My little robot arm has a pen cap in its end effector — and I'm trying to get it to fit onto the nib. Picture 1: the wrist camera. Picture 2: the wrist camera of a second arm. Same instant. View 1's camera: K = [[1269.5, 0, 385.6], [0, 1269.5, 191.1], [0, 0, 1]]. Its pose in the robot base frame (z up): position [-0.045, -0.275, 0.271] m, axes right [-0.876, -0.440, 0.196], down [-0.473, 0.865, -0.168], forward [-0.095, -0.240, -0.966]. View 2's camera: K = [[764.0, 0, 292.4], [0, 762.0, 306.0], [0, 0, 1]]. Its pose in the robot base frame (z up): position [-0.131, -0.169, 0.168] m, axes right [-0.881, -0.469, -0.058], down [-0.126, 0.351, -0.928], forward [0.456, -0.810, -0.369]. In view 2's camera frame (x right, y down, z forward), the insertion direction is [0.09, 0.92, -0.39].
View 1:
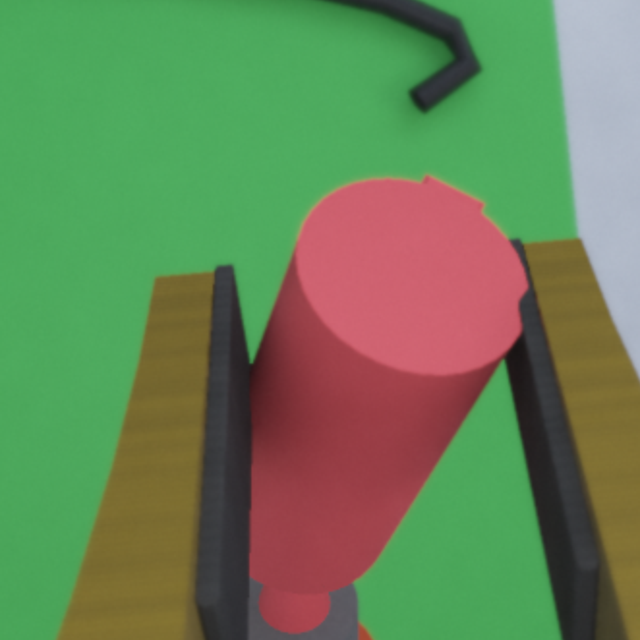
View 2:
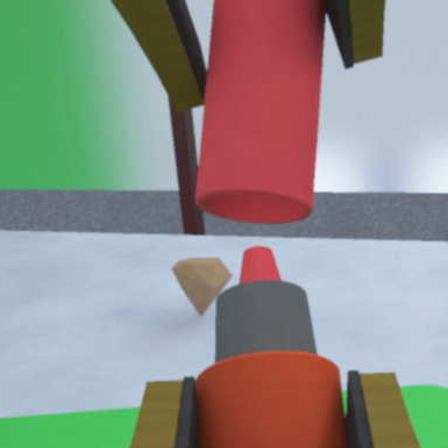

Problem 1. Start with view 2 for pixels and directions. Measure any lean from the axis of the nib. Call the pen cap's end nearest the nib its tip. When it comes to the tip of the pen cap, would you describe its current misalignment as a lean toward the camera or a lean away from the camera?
Away

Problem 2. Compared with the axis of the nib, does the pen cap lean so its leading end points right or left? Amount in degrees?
9° left

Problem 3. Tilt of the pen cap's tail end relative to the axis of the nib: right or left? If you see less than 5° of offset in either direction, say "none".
Right
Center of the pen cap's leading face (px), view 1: (299, 505)
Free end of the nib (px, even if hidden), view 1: (297, 554)
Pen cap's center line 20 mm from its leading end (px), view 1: (348, 406)
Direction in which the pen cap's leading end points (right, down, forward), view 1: [-0.27, 0.64, 0.72]
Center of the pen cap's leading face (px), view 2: (254, 209)
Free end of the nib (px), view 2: (257, 252)
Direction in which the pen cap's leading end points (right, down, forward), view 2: [-0.07, 0.99, -0.14]
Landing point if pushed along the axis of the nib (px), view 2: (257, 252)
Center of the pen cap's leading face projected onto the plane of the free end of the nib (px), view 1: (297, 555)
